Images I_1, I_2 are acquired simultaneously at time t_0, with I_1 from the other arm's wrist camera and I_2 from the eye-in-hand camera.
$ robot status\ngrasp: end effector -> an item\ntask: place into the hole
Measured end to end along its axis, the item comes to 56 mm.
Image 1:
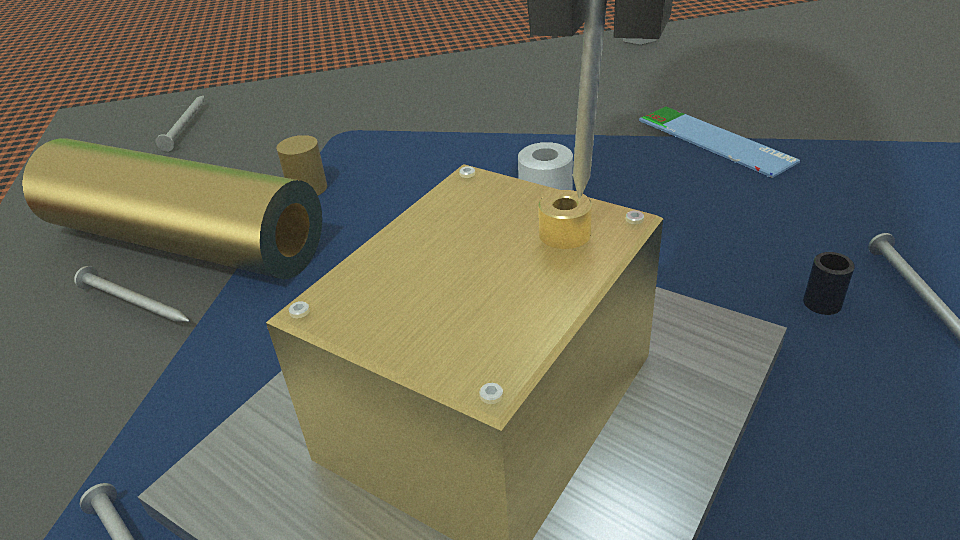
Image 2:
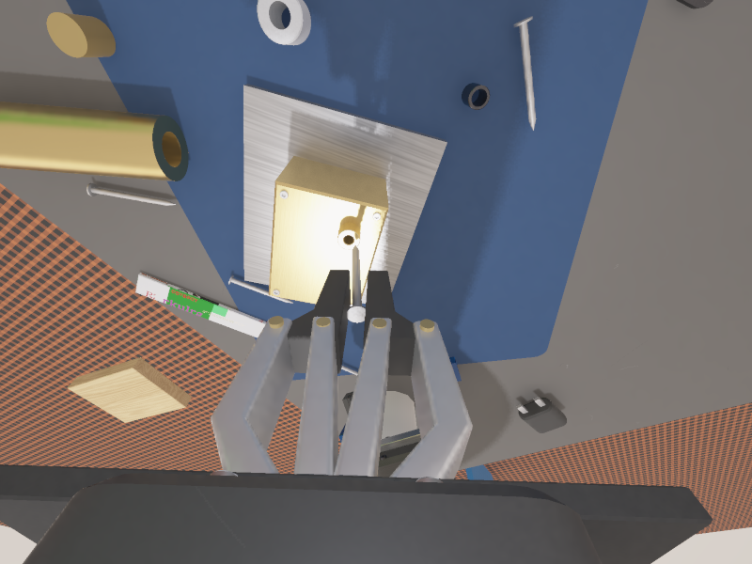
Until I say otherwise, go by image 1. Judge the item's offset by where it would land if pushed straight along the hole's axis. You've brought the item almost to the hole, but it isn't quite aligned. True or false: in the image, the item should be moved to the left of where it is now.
True

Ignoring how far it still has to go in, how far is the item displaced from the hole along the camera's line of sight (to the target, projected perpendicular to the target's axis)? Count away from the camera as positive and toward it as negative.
-2.4 mm

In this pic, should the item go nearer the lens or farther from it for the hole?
Farther

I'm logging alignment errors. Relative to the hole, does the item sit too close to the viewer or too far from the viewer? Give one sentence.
It sits too close to the viewer.

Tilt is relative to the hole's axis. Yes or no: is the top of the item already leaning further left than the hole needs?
no

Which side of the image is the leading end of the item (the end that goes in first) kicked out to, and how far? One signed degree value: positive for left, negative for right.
3°

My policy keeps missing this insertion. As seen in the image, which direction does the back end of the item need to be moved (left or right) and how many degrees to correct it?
Left, 3 degrees
